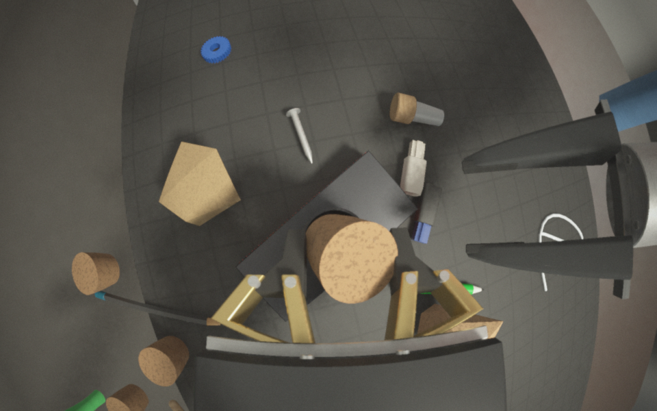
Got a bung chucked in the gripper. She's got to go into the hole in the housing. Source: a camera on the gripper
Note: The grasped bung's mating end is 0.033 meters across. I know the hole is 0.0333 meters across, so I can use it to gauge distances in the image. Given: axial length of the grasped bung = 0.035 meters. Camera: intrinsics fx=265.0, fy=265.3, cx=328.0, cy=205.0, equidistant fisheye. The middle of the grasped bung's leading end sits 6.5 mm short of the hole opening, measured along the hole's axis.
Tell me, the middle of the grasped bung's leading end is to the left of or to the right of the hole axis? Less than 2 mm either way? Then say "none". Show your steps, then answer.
Leading end at [330, 241], hole at [335, 240]
Gap along the axis ≈ 6.5 mm
Pushed straight in, it lands at [330, 240]
Its miss has a component of 4.7 px to the left
Scale that way ≈ 1.86 px/mm
Offset = 4.7 / 1.86 = 2.5 mm
Final answer: left
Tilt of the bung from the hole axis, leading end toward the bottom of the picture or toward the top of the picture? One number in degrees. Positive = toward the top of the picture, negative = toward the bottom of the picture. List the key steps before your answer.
Leading end at [330, 241]
30 mm back along its center line: [356, 260]
If it were straight, that would be at [332, 250]
The difference has a component of 11.0 px toward the bottom of the picture
At about 2.41 px/mm, that's 11.0 / 2.41 = 4.6 mm
Its tail end leans asin(4.6 / 30) = 9° that way, so its leading end points toward the top of the picture
Final answer: 9
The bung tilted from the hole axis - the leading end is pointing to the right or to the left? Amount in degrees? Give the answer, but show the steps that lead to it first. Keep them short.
Leading end at [330, 241]
30 mm back along its center line: [356, 260]
If it were straight, that would be at [332, 250]
The difference has a component of 23.8 px to the right
At about 2.45 px/mm, that's 23.8 / 2.45 = 9.7 mm
Its tail end leans asin(9.7 / 30) = 19° that way, so its leading end points to the left
Final answer: left, 19°
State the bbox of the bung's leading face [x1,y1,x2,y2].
[303, 214, 355, 267]
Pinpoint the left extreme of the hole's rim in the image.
[304, 240]
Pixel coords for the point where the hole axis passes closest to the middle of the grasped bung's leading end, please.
[335, 242]
